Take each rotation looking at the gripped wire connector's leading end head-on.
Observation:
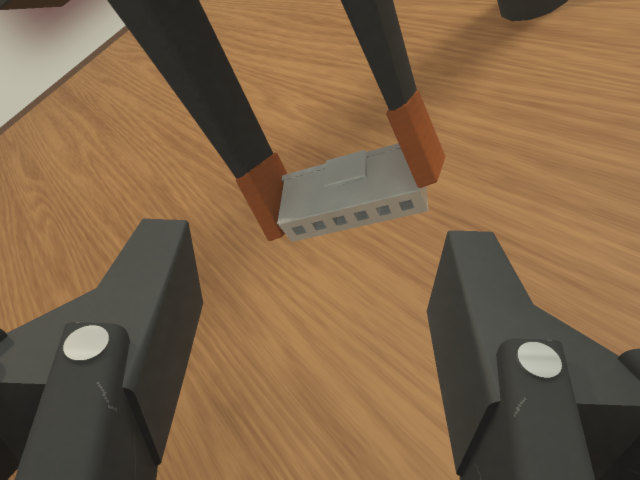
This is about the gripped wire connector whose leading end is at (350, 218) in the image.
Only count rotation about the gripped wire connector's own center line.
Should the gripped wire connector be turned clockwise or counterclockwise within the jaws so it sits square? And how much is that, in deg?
counterclockwise, 8°
